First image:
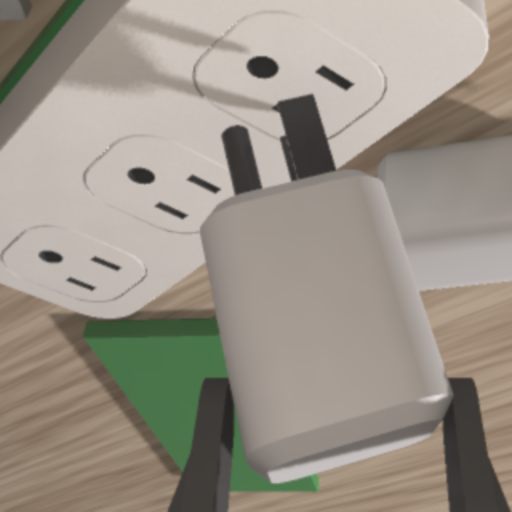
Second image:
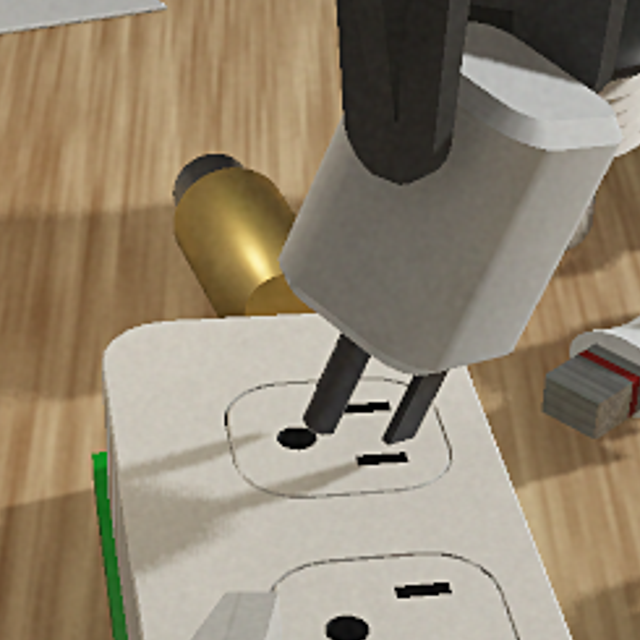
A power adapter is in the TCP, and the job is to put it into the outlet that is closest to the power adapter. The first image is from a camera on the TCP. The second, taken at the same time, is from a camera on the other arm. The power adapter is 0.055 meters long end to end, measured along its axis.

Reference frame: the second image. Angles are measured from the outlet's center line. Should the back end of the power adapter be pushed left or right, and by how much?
Left, 20.9°
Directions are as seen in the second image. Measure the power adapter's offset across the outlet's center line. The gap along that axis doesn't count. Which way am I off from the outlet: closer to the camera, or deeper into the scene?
Closer to the camera.
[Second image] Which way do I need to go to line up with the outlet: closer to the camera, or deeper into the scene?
Deeper into the scene.
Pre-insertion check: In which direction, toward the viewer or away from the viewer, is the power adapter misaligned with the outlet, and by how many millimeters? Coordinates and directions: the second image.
Toward the viewer, 5.1 mm
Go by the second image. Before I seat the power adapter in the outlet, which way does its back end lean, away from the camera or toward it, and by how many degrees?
Away from the camera, by 5.9 degrees.
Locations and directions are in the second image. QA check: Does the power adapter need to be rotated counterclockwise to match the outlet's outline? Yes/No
No
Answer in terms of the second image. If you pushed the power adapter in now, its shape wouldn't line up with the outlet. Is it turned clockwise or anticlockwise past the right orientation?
It's turned anticlockwise past it.
